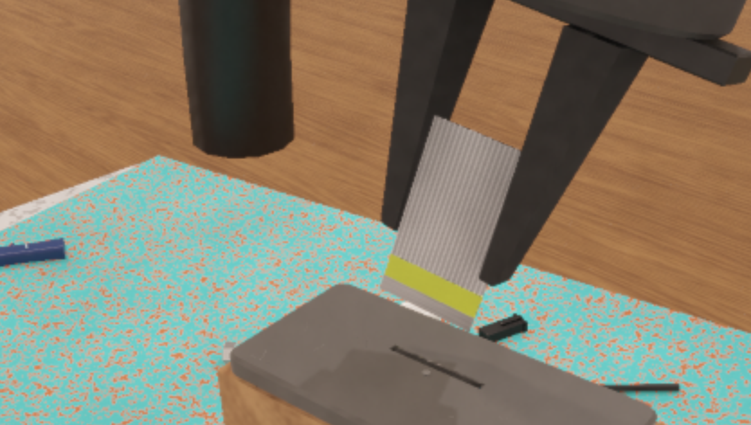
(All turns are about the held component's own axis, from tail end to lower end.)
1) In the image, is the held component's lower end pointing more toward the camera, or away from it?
Away
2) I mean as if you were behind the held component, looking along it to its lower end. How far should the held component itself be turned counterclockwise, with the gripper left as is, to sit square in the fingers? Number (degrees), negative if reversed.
-11
